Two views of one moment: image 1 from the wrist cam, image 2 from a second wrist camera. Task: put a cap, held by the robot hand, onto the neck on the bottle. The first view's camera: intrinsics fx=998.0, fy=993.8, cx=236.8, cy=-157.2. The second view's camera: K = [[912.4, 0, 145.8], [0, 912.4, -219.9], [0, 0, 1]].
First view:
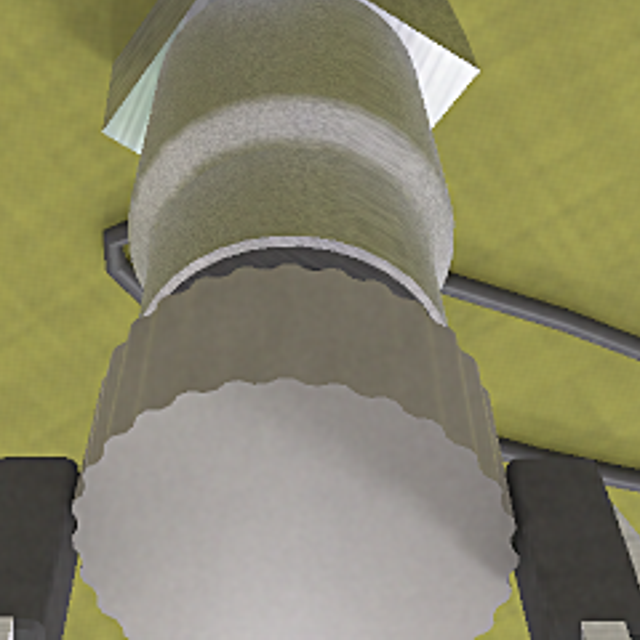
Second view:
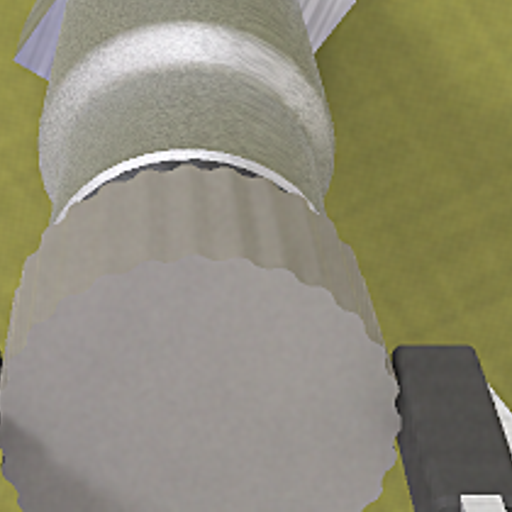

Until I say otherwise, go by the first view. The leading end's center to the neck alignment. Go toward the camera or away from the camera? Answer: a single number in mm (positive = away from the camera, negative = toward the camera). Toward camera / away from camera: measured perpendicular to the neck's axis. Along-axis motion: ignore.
0
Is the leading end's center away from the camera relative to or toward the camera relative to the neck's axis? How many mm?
0 mm
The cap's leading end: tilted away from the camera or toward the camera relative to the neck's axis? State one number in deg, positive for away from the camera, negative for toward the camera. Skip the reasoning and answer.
-2.3
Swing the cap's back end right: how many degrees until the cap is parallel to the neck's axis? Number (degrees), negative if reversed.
1.8
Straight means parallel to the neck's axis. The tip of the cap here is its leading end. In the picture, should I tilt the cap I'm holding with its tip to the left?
Yes
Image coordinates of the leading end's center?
(293, 422)
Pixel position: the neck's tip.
(292, 377)
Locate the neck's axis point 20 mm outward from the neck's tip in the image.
(295, 549)
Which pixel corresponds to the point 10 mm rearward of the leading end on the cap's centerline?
(291, 512)
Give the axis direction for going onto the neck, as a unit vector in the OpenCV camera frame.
[0.04, -0.28, 0.96]
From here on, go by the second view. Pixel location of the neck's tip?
(189, 280)
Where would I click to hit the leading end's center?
(190, 321)
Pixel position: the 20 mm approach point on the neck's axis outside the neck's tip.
(194, 436)
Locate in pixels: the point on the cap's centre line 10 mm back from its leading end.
(195, 397)
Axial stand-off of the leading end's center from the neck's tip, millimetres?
6 mm
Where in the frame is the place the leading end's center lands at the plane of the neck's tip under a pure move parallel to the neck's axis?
(189, 280)
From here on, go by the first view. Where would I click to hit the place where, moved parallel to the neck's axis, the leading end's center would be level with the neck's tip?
(292, 376)
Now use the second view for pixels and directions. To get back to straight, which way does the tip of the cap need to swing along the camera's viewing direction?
Toward the camera
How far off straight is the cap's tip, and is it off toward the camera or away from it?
2.3°, away from the camera
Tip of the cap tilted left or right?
Left
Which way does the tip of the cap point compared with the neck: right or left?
Left
